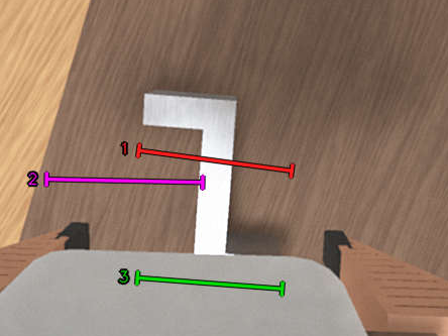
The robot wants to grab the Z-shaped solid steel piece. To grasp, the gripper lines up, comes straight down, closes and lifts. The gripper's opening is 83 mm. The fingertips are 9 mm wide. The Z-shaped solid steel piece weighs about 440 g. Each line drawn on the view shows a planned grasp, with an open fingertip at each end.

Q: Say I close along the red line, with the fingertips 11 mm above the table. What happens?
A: It's held firmly, and lifts cleanly.
